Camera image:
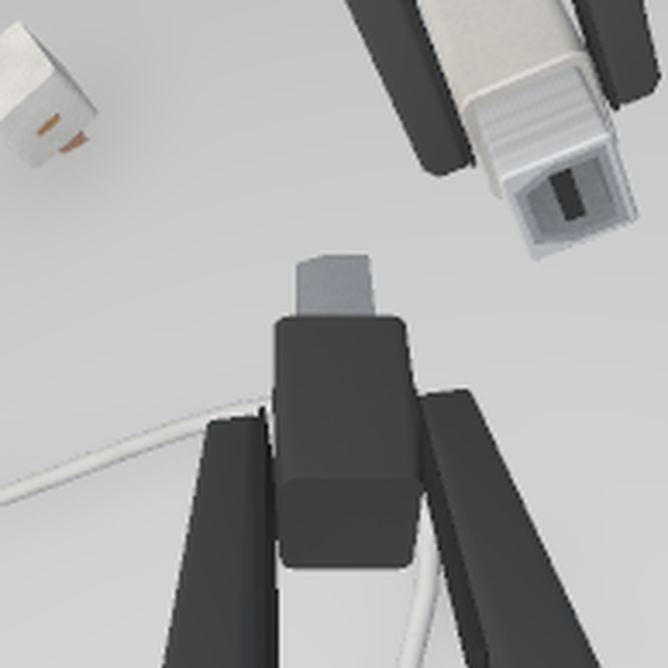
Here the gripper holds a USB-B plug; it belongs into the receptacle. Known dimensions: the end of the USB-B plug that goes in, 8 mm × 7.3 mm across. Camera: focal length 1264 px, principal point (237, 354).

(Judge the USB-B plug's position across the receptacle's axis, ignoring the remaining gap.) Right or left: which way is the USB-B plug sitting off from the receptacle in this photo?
left

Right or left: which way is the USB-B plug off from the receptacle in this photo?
It's off to the left.

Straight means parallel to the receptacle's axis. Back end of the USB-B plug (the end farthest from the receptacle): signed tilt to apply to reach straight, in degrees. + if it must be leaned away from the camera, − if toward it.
2°

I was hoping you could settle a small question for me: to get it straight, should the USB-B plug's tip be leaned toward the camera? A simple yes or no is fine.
Yes

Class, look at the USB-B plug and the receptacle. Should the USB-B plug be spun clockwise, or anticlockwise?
anticlockwise

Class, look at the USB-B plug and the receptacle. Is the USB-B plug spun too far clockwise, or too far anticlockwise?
clockwise

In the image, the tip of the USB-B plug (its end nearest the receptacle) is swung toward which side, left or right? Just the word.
right

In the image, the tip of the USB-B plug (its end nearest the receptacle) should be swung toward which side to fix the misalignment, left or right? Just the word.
left
